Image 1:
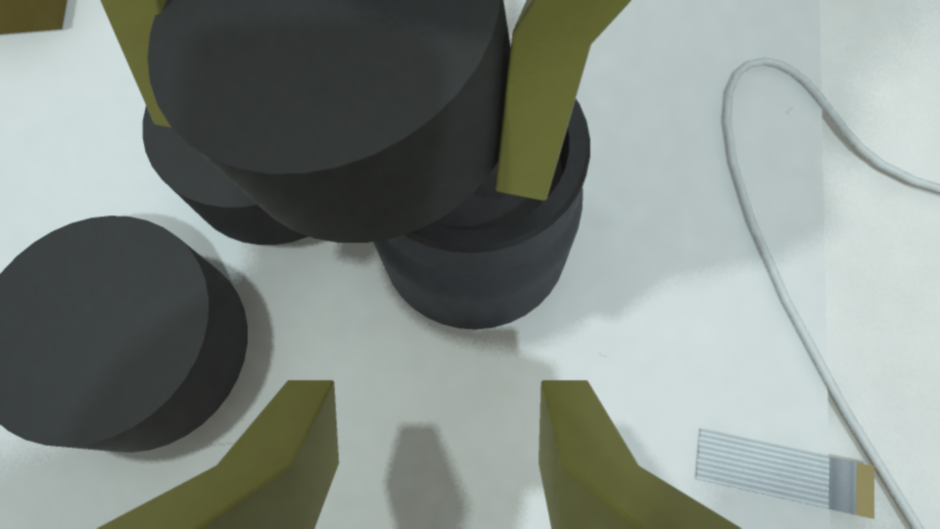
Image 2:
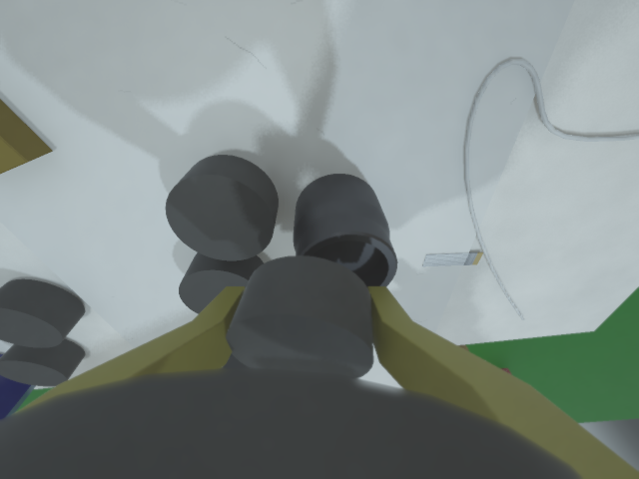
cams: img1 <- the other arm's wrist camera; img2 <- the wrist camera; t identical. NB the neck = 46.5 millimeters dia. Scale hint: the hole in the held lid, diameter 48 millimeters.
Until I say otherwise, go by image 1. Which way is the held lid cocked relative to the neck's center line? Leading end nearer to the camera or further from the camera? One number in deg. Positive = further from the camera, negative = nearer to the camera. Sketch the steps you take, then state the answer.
Leading end at (371, 107)
20 mm back along its center line: (329, 30)
If it were straight, that would be at (348, 29)
The difference has a component of 2.6 px further from the camera
At about 5.44 px/mm, that's 2.6 / 5.44 = 0.5 mm
Its back end leans asin(0.5 / 20) = 1° that way, so its leading end points nearer to the camera
=> -1
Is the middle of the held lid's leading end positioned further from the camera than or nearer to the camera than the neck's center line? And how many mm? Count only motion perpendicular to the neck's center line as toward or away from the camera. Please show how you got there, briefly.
Image 1: leading end at (371, 107), neck at (470, 139)
Image 2: leading end at (308, 298), neck at (346, 273)
Let g be the gap along the axis, d the offset away from image 1's camera, and s the offset to the right in image 1
s ≈ -17.2 mm
In image 1 it looks 6.1 mm out along the axis: 0.52 g + 0.85 d + 0.12 s = 6.1
In image 2 it looks 8.4 mm out along the axis: 0.73 g - 0.66 d - 0.16 s = 8.4
Solving: g = 10.6 mm, d = 3.1 mm
=> 3.1 mm further
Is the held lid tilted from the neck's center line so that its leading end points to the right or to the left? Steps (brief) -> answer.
Leading end at (371, 107)
20 mm back along its center line: (329, 30)
If it were straight, that would be at (348, 29)
The difference has a component of 19.4 px to the left
At about 6.8 px/mm, that's 19.4 / 6.8 = 2.9 mm
Its back end leans asin(2.9 / 20) = 8° that way, so its leading end points to the right
=> right
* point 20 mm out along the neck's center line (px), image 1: (468, 74)
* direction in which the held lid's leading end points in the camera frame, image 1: [0.16, 0.33, 0.93]
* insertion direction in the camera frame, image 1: [0.02, 0.34, 0.94]
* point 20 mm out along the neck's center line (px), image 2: (352, 311)
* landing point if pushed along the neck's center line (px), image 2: (308, 280)
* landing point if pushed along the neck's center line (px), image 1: (381, 139)
